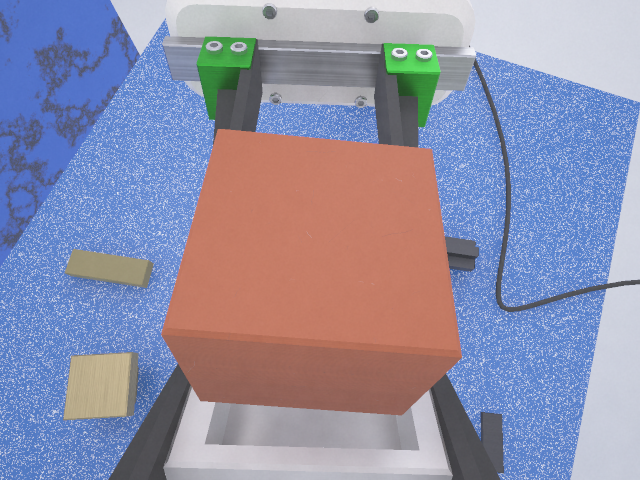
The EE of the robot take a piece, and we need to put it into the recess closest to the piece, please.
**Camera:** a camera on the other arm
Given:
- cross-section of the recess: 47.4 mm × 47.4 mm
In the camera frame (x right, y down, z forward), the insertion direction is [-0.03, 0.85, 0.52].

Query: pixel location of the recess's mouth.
(314, 364)
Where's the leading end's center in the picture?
(308, 316)
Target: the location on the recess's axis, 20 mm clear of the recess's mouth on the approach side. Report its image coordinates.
(316, 306)
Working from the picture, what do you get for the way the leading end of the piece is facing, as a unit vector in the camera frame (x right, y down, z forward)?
[-0.08, 0.57, 0.82]
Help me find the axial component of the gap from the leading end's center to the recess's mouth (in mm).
20 mm
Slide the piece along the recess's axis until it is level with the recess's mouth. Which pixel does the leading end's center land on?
(306, 376)
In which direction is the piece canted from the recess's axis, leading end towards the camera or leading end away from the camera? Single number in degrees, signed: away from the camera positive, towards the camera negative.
24
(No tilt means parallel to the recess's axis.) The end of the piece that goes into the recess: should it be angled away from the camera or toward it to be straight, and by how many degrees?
Toward the camera, 24°
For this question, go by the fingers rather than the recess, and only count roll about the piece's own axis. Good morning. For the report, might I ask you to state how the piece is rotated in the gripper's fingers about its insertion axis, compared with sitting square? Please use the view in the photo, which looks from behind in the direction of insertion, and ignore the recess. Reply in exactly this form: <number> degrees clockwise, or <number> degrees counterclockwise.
2 degrees clockwise
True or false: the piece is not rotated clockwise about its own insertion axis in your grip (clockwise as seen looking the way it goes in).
False
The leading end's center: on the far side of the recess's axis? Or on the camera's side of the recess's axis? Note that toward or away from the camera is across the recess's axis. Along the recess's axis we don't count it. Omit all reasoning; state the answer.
Camera's side
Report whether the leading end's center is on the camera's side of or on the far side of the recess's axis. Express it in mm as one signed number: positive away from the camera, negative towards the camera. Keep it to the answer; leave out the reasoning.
-4
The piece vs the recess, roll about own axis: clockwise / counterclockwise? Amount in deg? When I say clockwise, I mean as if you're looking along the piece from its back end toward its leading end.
Clockwise, 1°
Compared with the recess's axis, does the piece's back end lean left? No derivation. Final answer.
No
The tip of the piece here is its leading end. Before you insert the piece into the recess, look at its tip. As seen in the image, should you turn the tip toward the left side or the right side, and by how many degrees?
The right side, 3 degrees
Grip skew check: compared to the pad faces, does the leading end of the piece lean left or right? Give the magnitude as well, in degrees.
Left, 3°
